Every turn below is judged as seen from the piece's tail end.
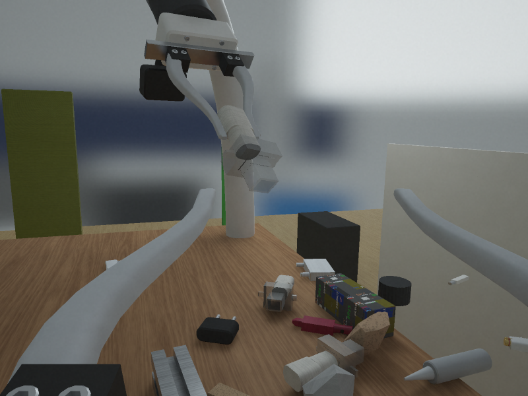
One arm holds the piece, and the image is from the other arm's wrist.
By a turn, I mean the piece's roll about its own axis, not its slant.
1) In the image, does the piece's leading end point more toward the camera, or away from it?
toward
